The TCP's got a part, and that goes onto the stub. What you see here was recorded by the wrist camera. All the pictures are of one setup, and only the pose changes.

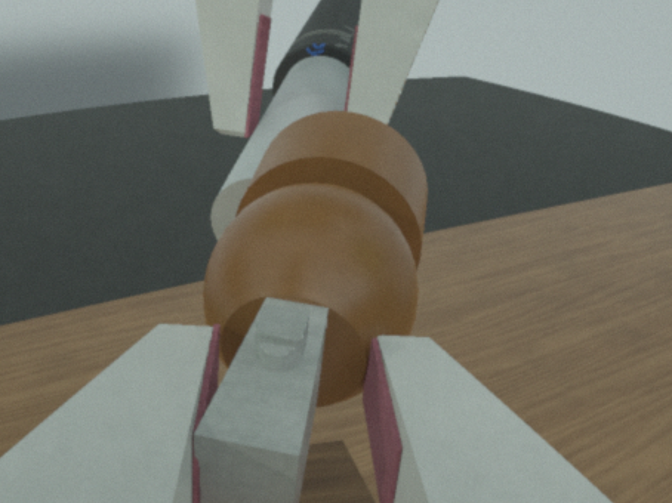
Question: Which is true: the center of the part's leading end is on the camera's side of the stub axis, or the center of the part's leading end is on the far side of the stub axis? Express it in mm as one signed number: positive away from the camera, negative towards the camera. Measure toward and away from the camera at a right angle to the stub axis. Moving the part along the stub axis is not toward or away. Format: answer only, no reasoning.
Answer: -14.1

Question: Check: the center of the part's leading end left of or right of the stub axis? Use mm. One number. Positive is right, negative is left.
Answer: 11.0
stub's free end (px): (262, 225)

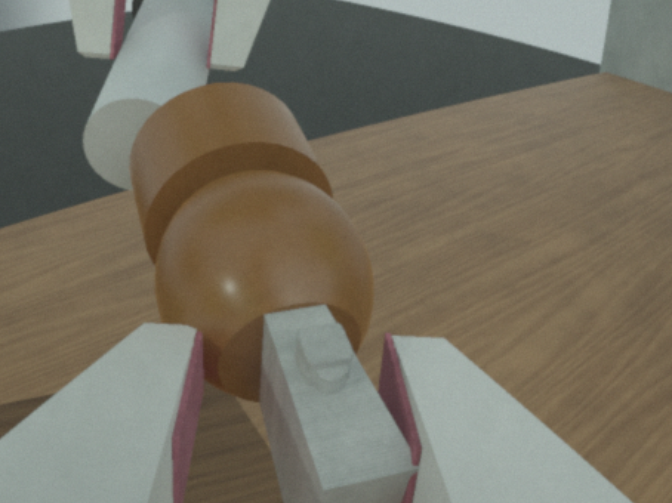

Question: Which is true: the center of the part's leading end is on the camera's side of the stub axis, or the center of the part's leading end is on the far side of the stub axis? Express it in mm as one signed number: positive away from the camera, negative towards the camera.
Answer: -6.9

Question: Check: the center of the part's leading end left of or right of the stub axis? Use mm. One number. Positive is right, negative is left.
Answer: 13.9
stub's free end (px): (136, 146)

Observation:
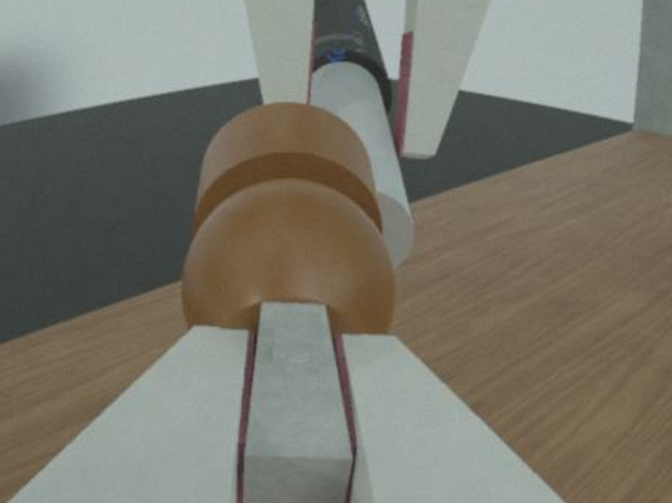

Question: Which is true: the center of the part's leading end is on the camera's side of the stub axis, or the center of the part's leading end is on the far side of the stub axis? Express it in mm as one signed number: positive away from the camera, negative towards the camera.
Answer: -13.3

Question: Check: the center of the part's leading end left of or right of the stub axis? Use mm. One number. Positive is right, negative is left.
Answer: -12.3
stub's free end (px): (360, 237)

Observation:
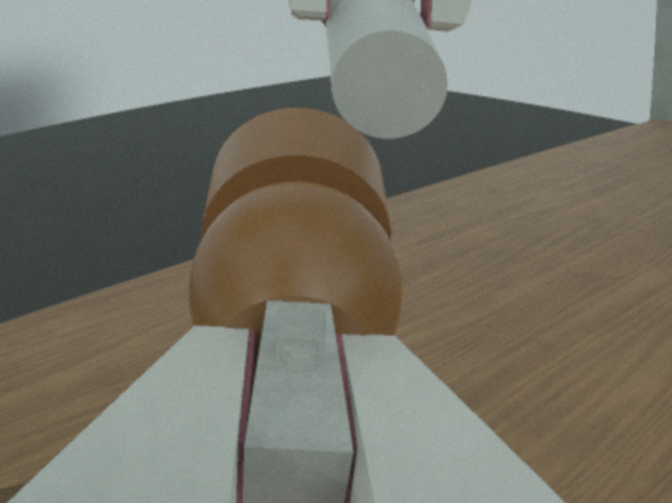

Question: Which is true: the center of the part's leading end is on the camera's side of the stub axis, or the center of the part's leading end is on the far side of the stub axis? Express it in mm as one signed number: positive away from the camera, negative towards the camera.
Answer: 14.8

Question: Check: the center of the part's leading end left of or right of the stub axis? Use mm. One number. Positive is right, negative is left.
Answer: -17.5
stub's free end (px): (390, 85)

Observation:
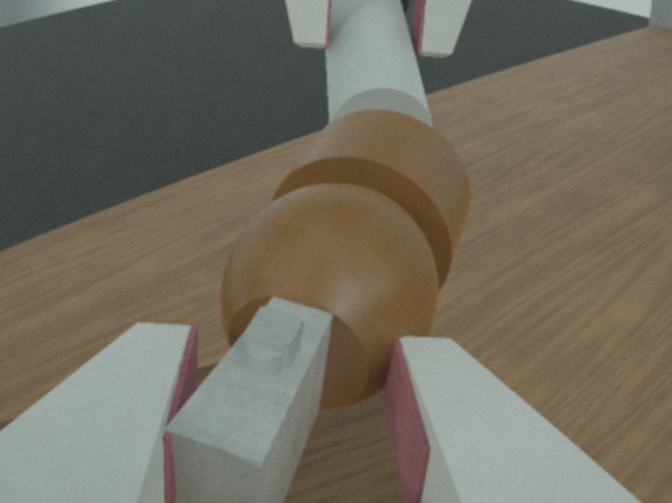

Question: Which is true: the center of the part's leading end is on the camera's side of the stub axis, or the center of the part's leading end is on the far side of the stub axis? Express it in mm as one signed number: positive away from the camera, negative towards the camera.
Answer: -1.9

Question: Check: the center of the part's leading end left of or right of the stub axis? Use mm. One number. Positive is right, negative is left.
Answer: -0.5
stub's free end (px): (381, 132)

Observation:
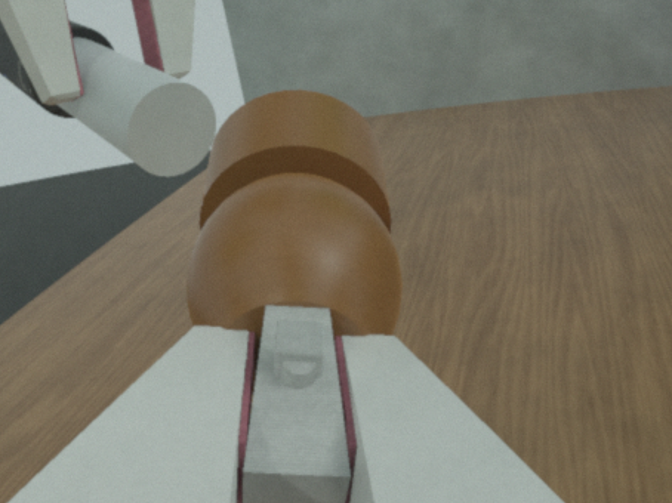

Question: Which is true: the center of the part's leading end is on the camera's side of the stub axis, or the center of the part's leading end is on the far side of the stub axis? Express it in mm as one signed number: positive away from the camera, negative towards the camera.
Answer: 5.5

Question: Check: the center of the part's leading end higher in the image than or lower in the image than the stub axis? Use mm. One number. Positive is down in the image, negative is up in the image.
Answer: -5.5
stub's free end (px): (172, 130)

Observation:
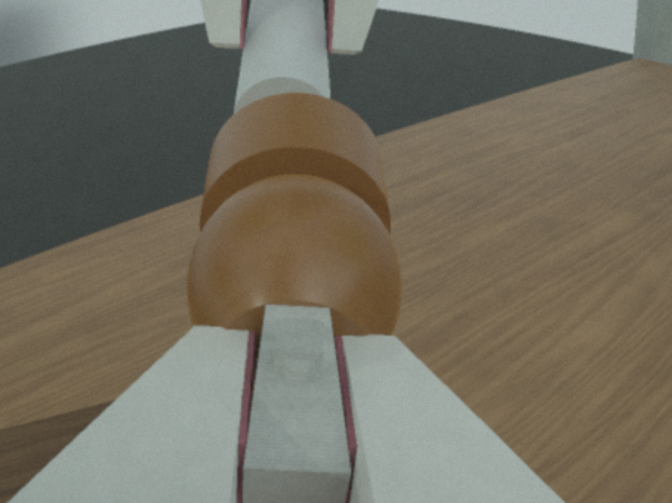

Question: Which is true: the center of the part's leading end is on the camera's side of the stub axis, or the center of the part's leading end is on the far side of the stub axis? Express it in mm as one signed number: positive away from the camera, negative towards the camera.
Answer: -4.6

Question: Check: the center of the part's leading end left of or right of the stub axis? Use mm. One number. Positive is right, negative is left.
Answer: 2.6
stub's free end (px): (282, 121)

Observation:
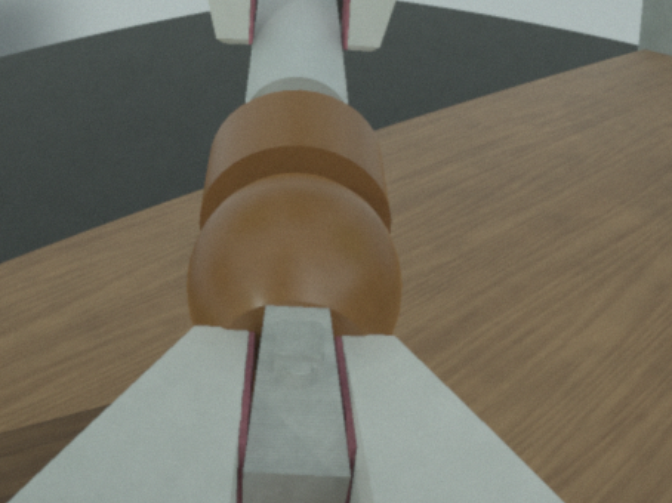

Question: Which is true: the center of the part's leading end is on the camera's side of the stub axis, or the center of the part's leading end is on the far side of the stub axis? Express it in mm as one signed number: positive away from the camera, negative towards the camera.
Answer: 0.0

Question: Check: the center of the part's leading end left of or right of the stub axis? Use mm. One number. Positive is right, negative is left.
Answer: 0.0
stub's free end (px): (296, 124)
